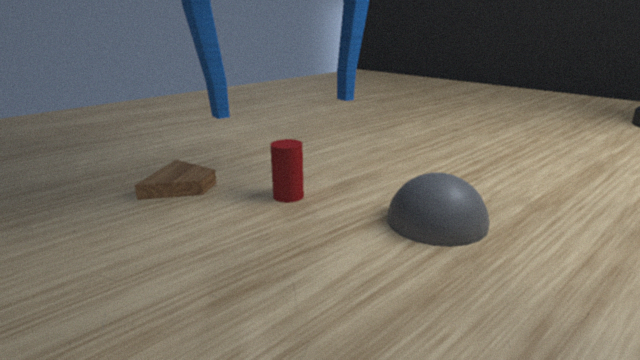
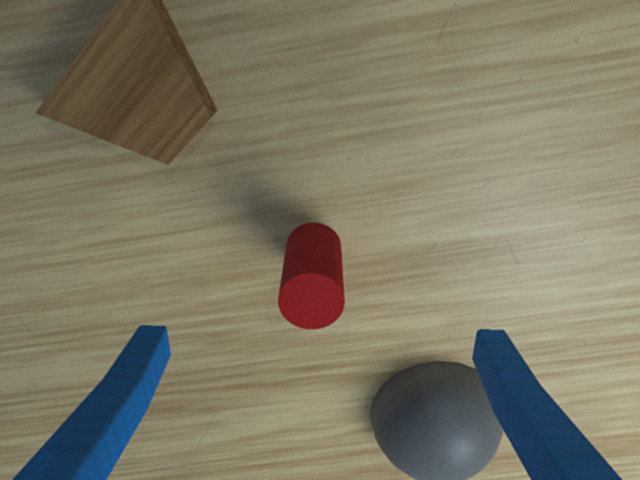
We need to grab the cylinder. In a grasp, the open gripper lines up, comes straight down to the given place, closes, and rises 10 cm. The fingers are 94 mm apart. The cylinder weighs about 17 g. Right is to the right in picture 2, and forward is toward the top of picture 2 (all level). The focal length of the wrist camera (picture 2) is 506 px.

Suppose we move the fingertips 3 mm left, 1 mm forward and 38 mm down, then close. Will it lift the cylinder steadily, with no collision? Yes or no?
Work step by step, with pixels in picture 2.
Open fingertips: [189, 276] and [439, 278]
Their height above the table: 31 mm
Way in: clear.
The fingers overlap it by 12 mm from their tips.
Width at the pads: 23 mm
Once gripped, the pads press on it head-on.
Weight: about 17 g
Center of mass: [312, 272], 3 mm horizontally from the middle of where it's gripped
The pads can hold that.
Answer: Yes

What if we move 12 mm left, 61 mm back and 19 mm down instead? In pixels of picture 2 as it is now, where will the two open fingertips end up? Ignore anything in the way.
[173, 436] and [411, 439]

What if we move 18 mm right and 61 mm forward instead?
[208, 148] and [577, 152]
